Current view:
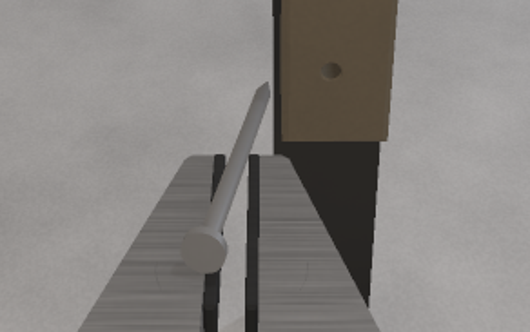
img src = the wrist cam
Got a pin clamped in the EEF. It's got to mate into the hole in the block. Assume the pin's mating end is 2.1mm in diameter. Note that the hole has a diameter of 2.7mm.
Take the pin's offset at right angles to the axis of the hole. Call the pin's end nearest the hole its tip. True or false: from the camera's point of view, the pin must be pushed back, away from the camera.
False
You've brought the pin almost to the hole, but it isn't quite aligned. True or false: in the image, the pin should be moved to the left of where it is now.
False
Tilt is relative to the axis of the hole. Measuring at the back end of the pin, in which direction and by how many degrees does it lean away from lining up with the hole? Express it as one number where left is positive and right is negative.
+9.9°
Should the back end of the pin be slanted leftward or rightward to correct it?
It should be slanted rightward.
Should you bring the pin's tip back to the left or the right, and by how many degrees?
The left, 9.9°
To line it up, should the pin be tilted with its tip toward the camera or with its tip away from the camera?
Tilt it 11.5° with its tip toward the camera.
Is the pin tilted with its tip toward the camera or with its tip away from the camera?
It's tilted 11.5° with its tip away from the camera.
